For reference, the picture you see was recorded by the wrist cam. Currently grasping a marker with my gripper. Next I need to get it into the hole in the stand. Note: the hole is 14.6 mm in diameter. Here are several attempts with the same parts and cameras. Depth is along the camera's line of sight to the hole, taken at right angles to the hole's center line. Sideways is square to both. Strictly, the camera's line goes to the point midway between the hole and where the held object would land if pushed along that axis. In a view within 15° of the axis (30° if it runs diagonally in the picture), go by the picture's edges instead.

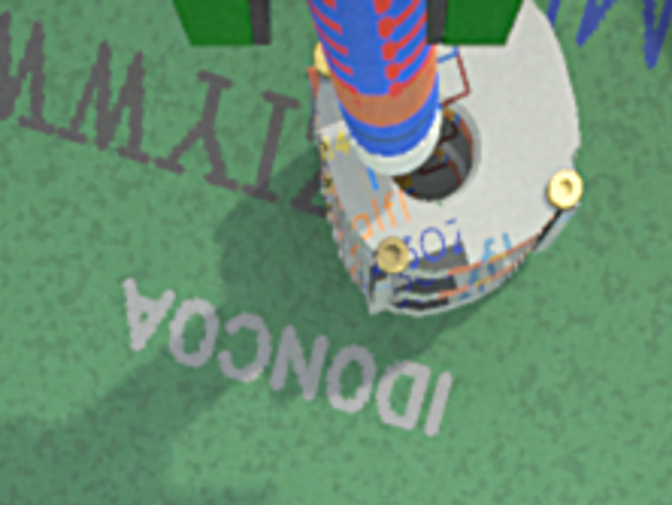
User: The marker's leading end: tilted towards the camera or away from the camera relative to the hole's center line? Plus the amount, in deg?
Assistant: 4 deg away
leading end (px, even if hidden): [394, 125]
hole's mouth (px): [430, 150]
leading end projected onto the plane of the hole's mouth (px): [391, 149]

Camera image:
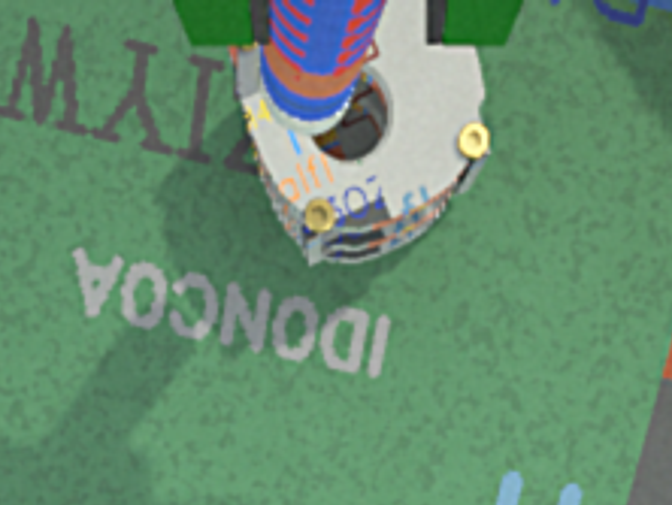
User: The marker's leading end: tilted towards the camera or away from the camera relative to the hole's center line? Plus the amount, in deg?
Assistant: 4 deg away
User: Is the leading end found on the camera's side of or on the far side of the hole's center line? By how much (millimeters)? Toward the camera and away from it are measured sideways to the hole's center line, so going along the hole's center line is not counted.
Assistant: 3.4 mm to the camera's side
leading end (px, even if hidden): [305, 83]
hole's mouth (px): [346, 113]
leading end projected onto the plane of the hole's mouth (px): [307, 133]

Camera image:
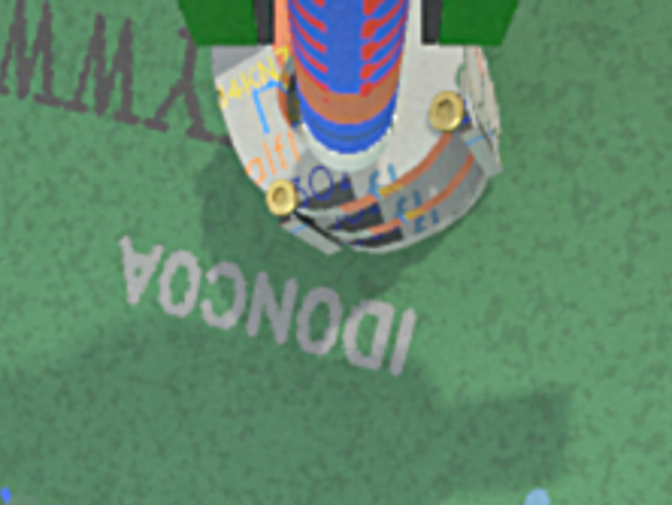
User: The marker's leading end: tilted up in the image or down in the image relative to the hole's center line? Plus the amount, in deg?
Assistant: 0 deg
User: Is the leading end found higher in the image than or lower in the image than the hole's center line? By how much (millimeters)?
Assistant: 8.7 mm lower
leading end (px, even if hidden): [348, 122]
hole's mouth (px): [316, 86]
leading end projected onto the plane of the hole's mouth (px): [366, 142]

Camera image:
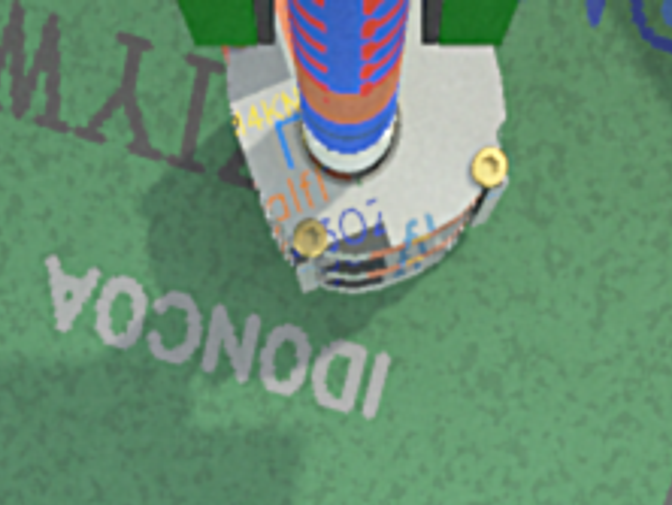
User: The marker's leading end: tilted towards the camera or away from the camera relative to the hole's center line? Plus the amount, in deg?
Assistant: 0 deg
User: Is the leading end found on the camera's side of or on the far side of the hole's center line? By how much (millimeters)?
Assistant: 0.0 mm
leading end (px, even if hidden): [348, 122]
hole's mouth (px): [348, 126]
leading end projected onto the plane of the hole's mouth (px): [348, 126]

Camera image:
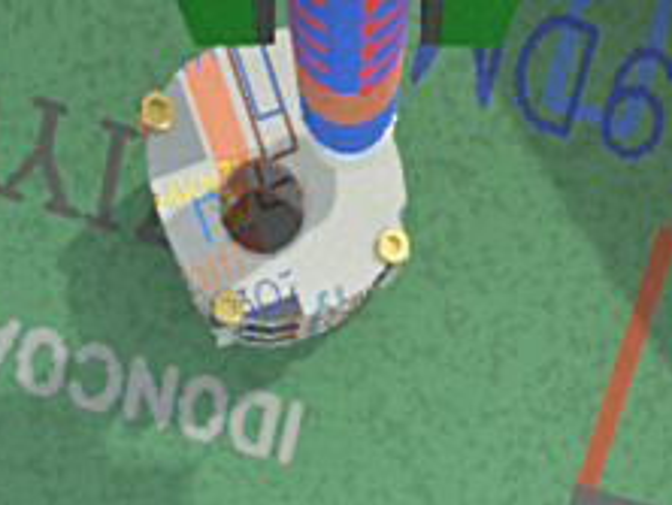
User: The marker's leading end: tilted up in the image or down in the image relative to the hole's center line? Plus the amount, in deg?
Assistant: 0 deg
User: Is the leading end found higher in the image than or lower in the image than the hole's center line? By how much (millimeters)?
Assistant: 8.9 mm higher
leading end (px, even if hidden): [348, 122]
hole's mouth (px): [261, 204]
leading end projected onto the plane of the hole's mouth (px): [340, 146]

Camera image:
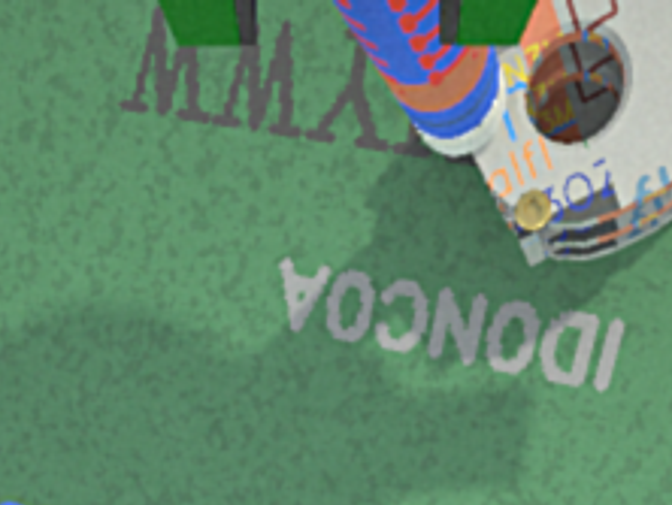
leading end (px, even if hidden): [460, 104]
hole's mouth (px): [573, 86]
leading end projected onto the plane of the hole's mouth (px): [462, 108]

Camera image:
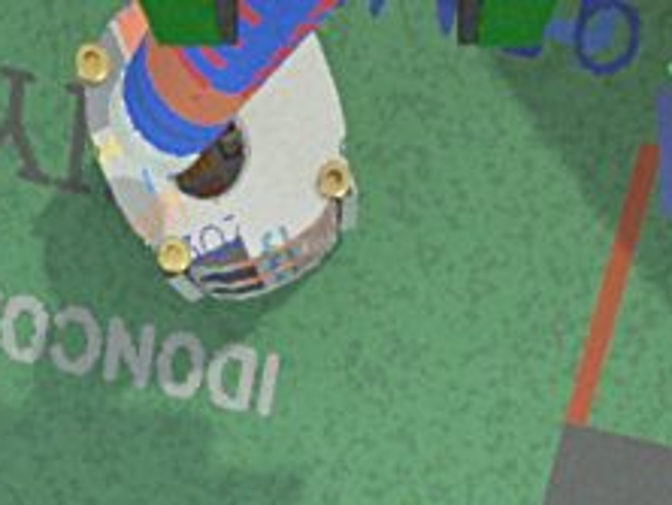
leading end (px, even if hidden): [155, 124]
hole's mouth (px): [200, 149]
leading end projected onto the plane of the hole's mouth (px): [177, 162]
